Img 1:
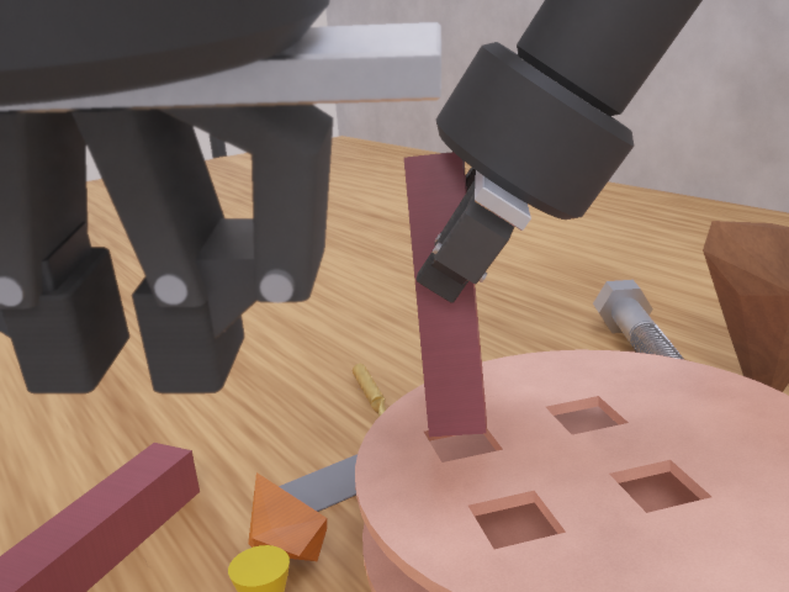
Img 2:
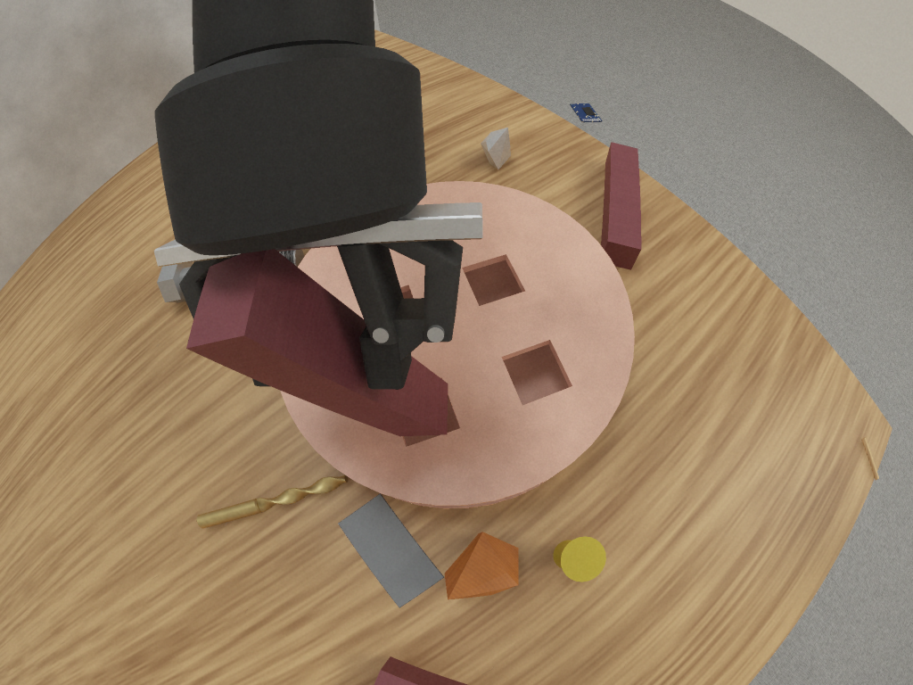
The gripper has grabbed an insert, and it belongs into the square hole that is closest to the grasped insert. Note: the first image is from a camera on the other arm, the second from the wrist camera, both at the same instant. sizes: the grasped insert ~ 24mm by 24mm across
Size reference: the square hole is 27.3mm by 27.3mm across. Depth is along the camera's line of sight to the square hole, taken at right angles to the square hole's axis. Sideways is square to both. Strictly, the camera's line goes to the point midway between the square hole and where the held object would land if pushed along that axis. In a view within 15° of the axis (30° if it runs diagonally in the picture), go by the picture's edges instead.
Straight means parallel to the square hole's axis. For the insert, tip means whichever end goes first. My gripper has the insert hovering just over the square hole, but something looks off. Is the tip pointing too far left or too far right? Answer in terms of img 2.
Too far right.
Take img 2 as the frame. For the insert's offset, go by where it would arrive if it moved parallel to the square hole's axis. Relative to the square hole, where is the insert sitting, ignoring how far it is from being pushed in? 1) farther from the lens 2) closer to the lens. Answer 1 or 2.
2
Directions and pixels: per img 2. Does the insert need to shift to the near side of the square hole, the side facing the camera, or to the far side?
far
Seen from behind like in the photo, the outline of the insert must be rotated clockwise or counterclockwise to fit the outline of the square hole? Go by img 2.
counterclockwise
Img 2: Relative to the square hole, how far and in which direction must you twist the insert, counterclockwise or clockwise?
Twist it 21° counterclockwise.
